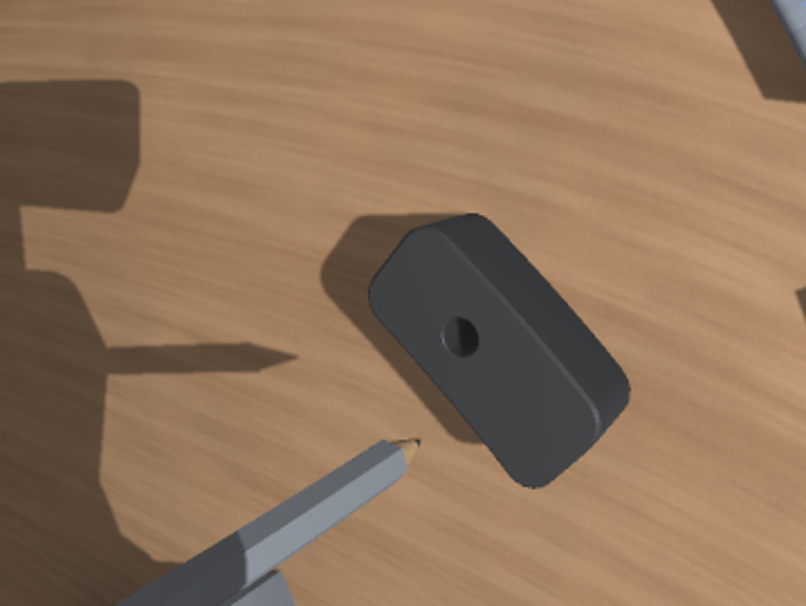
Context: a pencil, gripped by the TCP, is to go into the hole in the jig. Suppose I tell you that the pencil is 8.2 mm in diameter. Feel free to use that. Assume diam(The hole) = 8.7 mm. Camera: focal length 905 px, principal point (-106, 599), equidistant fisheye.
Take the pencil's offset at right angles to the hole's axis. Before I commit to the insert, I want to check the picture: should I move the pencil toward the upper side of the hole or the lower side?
Move it toward the upper side in the picture.

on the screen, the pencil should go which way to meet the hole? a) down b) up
b
